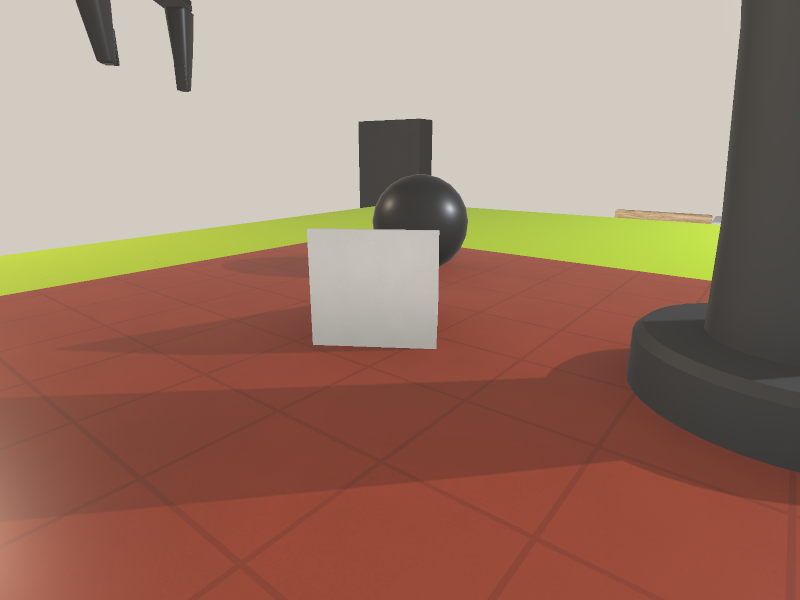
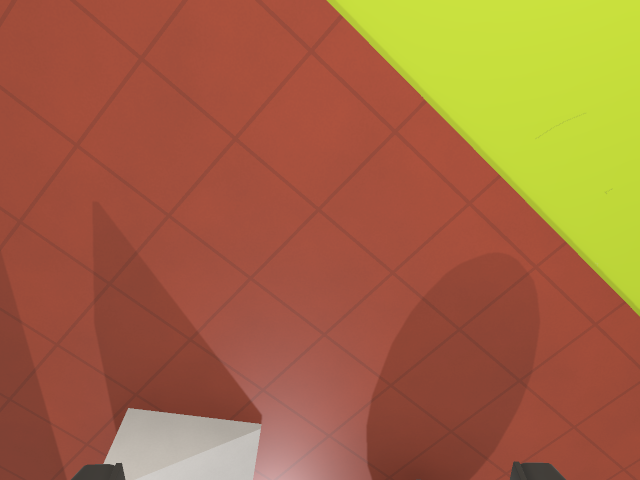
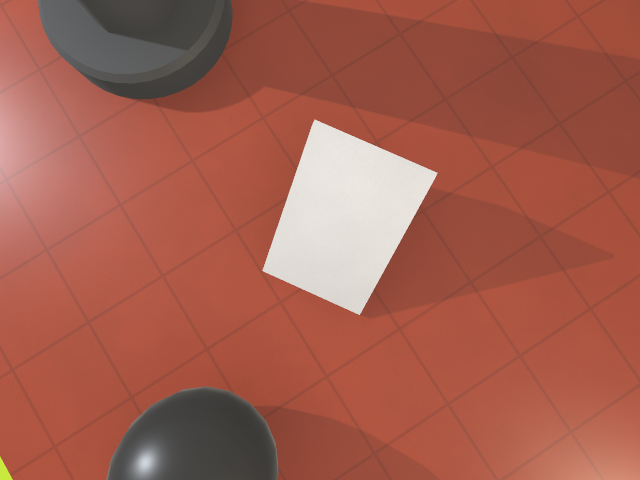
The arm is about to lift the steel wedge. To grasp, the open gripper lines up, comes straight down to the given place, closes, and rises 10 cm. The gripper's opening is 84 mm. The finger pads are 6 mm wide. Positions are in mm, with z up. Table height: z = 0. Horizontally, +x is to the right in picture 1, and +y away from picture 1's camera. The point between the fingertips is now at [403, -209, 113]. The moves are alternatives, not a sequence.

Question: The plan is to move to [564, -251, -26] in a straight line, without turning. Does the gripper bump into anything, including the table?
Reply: Yes.

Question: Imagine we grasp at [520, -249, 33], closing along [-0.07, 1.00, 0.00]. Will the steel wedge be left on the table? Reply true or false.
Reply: true

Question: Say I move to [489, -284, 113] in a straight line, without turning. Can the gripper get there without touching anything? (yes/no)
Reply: yes

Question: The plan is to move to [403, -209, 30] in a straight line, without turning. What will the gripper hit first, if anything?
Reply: Nothing
